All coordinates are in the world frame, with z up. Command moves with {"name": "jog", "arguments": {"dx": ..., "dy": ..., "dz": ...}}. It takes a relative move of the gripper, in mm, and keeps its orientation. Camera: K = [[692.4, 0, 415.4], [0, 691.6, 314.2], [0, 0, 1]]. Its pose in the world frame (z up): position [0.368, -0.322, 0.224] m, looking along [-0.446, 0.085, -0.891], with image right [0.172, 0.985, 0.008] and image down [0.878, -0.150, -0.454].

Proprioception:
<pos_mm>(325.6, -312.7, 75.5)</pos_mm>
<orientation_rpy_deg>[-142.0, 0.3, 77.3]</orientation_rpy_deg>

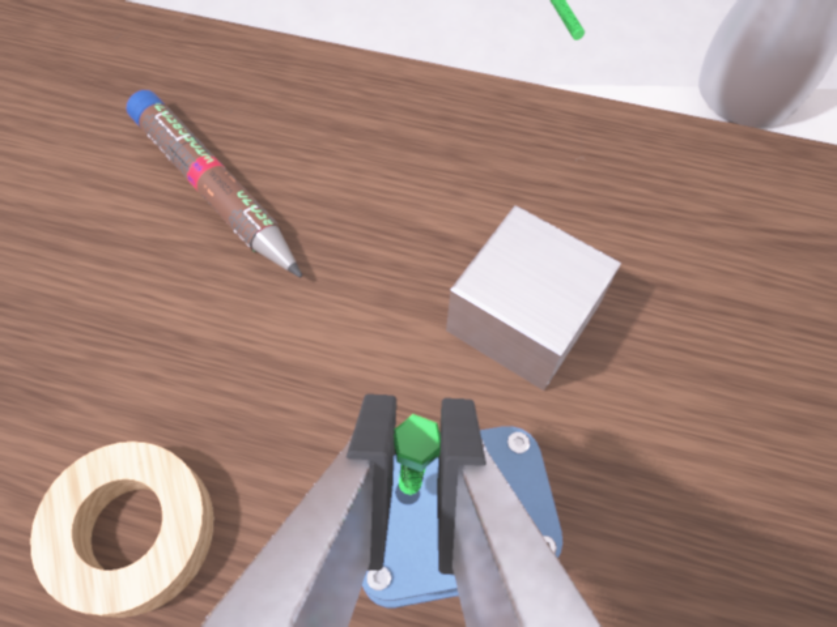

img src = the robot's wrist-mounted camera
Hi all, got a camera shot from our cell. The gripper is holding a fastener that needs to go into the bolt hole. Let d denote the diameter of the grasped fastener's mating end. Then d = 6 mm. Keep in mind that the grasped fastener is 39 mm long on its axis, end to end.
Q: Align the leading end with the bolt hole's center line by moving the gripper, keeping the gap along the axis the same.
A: {"name": "jog", "arguments": {"dx": 0.0, "dy": -0.6, "dz": 0.0}}

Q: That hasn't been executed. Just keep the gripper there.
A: {"name": "jog", "arguments": {"dx": 0.0, "dy": 0.0, "dz": 0.0}}
